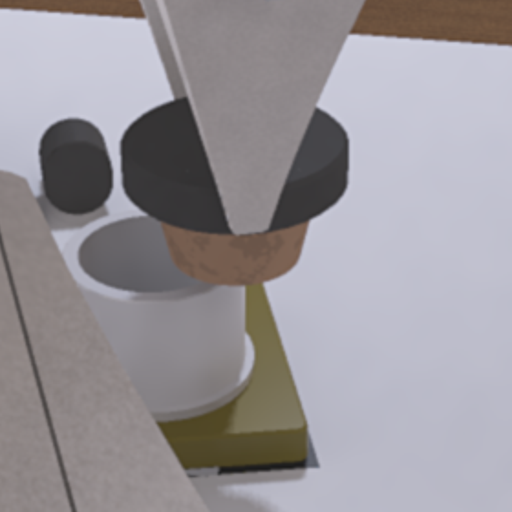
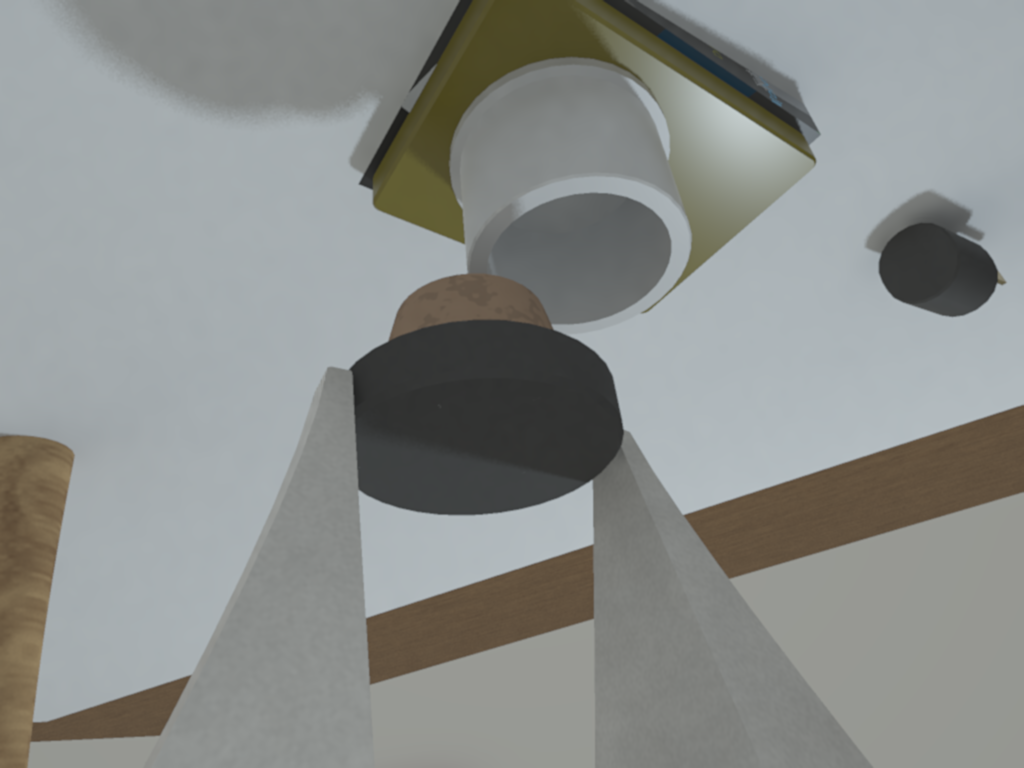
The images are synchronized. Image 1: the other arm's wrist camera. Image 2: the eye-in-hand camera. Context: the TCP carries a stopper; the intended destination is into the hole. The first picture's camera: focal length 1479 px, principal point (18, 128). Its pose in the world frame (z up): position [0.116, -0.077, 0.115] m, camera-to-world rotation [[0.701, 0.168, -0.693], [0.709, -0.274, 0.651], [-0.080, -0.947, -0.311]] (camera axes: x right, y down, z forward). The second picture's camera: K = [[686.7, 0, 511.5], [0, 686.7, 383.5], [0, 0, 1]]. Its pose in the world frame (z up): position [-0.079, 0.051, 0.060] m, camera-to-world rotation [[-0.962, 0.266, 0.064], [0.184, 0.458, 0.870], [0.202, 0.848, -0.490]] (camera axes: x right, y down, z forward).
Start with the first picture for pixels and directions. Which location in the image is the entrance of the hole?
(152, 252)

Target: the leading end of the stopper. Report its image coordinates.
(235, 251)

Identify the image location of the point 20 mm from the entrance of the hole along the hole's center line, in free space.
(148, 173)

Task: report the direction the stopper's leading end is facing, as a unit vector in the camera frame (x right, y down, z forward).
[0.08, 0.90, 0.44]

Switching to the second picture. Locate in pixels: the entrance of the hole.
(579, 265)

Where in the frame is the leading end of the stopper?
(470, 326)

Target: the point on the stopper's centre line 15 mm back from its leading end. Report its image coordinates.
(475, 393)

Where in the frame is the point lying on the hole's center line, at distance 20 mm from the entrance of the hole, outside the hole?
(596, 353)

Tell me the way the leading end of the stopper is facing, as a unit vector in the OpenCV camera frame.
[-0.09, -0.82, 0.56]

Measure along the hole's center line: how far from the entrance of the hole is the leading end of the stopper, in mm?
6.9 mm

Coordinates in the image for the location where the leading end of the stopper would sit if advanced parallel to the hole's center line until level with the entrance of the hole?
(468, 297)

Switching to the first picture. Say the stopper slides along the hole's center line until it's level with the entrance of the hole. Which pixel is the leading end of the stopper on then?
(235, 278)

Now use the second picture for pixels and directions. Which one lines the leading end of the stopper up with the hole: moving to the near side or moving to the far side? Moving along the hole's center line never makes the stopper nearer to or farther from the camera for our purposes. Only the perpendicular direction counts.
Near side

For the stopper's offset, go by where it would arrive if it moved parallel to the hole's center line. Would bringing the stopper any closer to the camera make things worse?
No

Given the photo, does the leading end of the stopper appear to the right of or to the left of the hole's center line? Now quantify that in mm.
21.1 mm left

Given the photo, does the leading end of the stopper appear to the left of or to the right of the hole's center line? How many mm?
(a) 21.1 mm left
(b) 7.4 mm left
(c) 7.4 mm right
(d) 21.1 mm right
a
